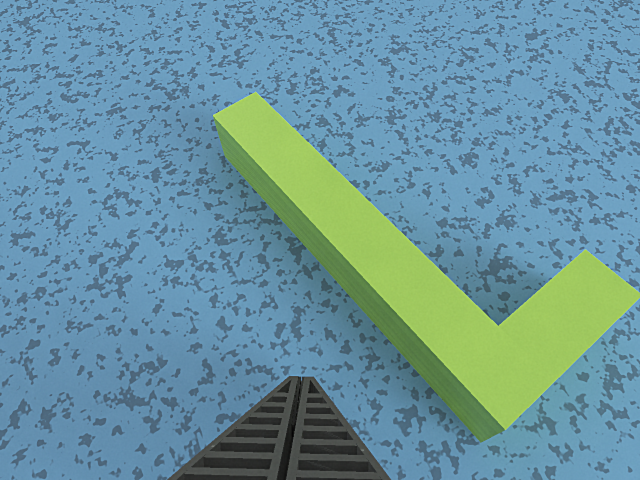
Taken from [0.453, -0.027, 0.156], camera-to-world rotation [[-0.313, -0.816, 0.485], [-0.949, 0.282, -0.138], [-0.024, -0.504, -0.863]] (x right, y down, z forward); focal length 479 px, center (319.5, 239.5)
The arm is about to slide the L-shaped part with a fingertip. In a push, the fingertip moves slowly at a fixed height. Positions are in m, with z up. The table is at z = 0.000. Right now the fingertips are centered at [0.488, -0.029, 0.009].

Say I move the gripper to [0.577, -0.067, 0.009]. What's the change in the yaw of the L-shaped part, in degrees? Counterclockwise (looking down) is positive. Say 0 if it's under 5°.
-22

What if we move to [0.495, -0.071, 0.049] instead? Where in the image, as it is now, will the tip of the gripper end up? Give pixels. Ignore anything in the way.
[447, 268]

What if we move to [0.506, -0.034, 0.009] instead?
[300, 330]
